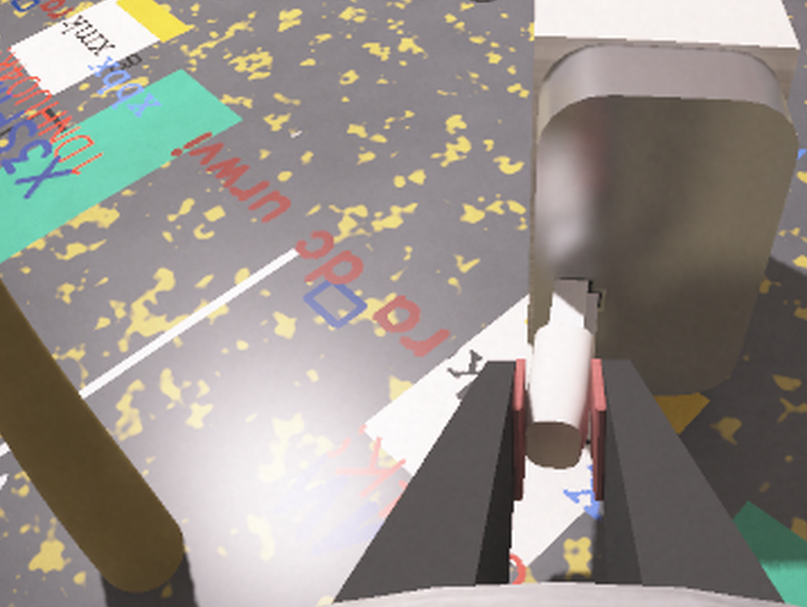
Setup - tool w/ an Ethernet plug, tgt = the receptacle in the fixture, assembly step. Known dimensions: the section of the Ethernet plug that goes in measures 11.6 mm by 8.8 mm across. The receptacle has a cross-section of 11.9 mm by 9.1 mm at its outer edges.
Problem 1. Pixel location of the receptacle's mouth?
(574, 299)
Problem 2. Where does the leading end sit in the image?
(571, 299)
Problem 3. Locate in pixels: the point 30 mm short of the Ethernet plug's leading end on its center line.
(557, 412)
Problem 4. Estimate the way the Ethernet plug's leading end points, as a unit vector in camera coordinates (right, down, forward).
[0.10, -0.61, 0.79]
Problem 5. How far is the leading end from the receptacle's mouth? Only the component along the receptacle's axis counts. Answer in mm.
1 mm
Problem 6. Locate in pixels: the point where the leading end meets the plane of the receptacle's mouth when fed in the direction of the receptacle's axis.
(571, 296)
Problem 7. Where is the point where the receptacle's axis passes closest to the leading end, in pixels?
(574, 302)
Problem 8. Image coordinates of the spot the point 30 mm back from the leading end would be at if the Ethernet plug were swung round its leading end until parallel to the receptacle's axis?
(573, 421)
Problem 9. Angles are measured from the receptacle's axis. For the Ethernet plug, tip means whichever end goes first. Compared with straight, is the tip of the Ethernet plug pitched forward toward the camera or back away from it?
The tip is pitched back away from the camera.
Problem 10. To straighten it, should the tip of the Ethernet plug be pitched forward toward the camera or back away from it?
The tip should be pitched forward toward the camera.
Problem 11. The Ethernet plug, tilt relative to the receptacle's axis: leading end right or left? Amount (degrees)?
right, 5°
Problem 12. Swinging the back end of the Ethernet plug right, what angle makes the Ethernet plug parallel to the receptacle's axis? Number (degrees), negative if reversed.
5
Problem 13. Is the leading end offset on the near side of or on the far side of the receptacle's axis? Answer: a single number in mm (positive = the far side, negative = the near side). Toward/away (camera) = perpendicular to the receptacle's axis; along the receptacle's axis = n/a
-1
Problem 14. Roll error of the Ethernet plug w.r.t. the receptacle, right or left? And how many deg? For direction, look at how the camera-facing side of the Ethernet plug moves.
left, 2°
